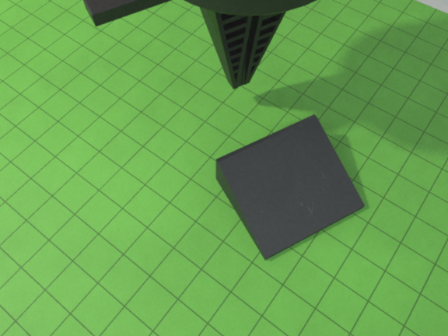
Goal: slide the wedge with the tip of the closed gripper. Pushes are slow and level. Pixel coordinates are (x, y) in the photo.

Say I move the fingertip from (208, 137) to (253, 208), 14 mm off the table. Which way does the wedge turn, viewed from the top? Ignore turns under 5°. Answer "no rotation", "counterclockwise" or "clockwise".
counterclockwise
